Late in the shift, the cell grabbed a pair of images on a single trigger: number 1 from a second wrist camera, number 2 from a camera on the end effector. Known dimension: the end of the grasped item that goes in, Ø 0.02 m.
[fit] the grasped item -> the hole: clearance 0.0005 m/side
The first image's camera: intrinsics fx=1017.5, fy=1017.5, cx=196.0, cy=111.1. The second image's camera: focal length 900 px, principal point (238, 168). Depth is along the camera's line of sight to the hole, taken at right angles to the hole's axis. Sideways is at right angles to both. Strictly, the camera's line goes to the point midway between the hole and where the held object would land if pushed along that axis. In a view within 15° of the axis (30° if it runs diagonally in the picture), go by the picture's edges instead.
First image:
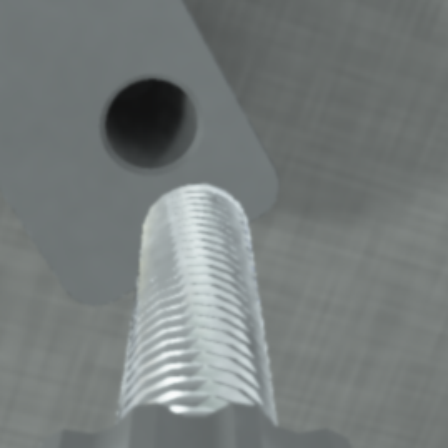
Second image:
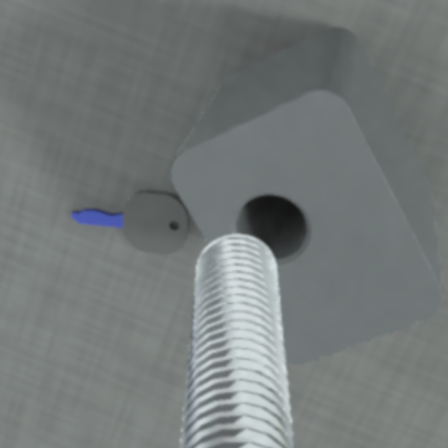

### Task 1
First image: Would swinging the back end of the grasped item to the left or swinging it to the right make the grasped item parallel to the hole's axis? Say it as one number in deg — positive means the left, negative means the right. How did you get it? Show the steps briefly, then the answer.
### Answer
Tip at (196, 232)
50 mm back along its center line: (196, 362)
If it were straight, that would be at (253, 358)
The difference has a component of 53.7 px to the left
At about 7.25 px/mm, that's 53.7 / 7.25 = 7.4 mm
Its back end leans asin(7.4 / 50) = 9° that way, so its tip points to the right
Answer: -9

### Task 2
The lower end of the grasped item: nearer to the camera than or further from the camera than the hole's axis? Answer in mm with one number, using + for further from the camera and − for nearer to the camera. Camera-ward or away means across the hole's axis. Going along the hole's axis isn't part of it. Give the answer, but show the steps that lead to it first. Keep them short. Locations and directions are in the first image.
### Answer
The first image: tip at (196, 232), hole at (152, 125)
The second image: tip at (236, 267), hole at (270, 229)
Let g be the gap along the axis, d the offset away from the first image's camera, and s the offset to the right in the first image
s ≈ -1.0 mm
In the first image it looks 21.4 mm out along the axis: 0.27 g + 0.96 d + 0.01 s = 21.4
In the second image it looks 11.3 mm out along the axis: 0.45 g - 0.71 d + 0.54 s = 11.3
Solving: g = 42.6 mm, d = 10.3 mm
Answer: 10.3
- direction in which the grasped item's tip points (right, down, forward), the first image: [0.00, -0.24, 0.97]
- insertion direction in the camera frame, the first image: [-0.16, -0.24, 0.96]
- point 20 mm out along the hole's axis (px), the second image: (261, 261)
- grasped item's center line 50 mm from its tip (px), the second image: (236, 390)
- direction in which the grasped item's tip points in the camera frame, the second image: [0.00, -0.37, 0.93]
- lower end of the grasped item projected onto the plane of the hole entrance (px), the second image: (260, 198)
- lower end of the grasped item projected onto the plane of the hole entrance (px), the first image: (166, 166)

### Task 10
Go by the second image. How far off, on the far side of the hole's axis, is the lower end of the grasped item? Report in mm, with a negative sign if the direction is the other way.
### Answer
-8.5

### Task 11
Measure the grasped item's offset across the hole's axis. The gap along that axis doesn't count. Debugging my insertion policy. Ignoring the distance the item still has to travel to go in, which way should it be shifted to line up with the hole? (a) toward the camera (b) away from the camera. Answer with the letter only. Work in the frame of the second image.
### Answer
b
